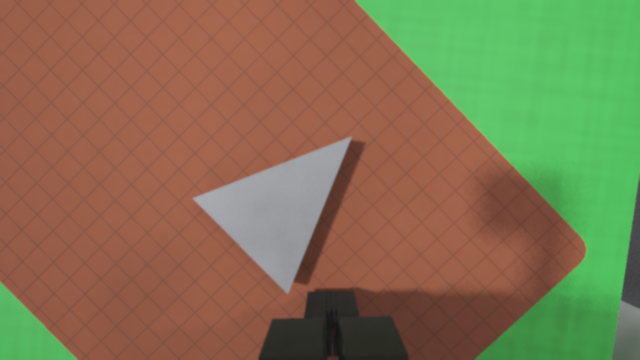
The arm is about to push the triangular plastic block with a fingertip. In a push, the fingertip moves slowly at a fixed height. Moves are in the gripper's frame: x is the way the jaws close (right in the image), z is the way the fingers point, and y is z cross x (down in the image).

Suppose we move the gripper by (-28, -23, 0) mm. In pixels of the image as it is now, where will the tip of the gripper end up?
(269, 265)

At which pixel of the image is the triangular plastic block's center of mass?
(279, 208)

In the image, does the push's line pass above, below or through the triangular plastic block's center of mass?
Below it

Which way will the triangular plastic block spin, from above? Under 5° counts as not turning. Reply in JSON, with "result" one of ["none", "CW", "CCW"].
{"result": "CW"}

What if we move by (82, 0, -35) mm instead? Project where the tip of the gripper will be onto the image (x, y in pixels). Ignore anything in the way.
(564, 350)
